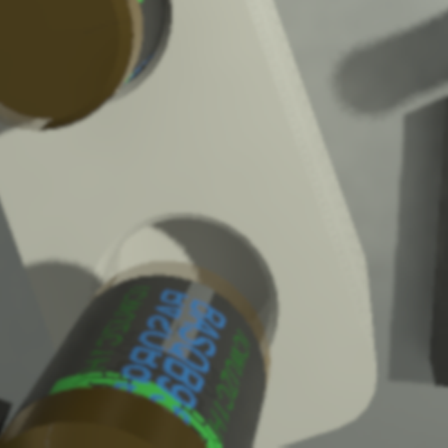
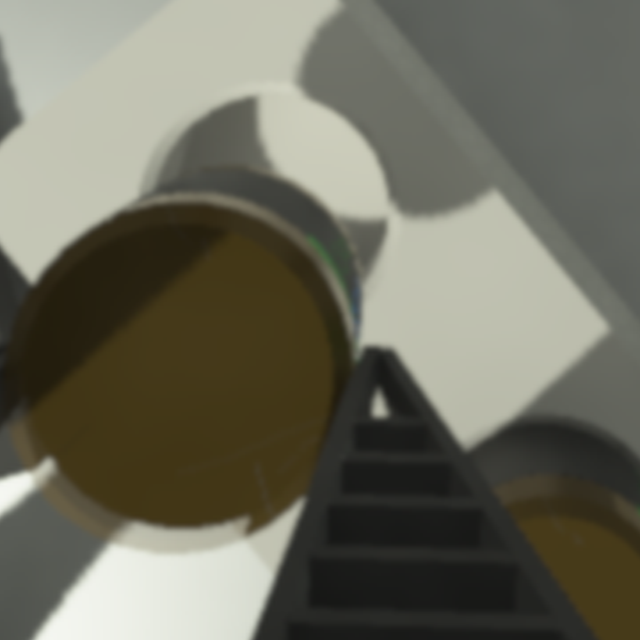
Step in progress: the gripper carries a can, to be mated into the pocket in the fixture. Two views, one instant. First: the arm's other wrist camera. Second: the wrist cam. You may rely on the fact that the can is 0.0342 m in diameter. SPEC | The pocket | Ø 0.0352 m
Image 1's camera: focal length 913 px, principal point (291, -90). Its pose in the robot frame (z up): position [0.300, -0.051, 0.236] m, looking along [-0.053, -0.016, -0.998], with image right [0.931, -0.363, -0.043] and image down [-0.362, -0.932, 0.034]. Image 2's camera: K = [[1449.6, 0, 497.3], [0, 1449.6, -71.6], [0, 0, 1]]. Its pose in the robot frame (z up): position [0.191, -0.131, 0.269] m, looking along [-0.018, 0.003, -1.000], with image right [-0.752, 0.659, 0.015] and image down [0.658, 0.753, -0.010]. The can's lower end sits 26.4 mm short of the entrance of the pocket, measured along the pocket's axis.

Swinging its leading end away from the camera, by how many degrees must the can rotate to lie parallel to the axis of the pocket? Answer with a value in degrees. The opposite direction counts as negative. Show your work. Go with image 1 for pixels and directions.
Leading end at (175, 349)
20 mm back along its center line: (143, 423)
If it were straight, that would be at (152, 417)
The difference has a component of 9.0 px further from the camera
At about 6.38 px/mm, that's 9.0 / 6.38 = 1.4 mm
Its tail end leans asin(1.4 / 20) = 4° that way, so its leading end points nearer to the camera
Answer: 4
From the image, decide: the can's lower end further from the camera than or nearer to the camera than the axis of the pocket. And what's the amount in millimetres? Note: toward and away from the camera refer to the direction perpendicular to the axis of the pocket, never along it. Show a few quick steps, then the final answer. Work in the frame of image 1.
Image 1: leading end at (175, 349), pocket at (183, 307)
Image 2: leading end at (231, 297), pocket at (268, 214)
Let g be the gap along the axis, d the offset away from image 1's camera, and s the offset to the right in image 1
s ≈ 1.2 mm
In image 1 it looks 6.8 mm out along the axis: 0.45 g + 0.89 d - 0.01 s = 6.8
In image 2 it looks 11.1 mm out along the axis: 0.23 g - 0.76 d + 0.61 s = 11.1
Solving: g = 26.3 mm, d = -5.7 mm
Answer: 5.7 mm nearer
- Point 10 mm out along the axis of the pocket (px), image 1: (174, 331)
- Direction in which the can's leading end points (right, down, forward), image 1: [0.12, -0.08, 0.99]
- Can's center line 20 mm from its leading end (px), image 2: (212, 326)
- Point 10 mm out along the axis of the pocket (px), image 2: (258, 227)
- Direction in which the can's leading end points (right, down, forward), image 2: [-0.07, 0.08, 0.99]
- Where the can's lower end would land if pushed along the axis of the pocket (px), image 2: (261, 253)
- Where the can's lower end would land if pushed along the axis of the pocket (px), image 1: (197, 282)
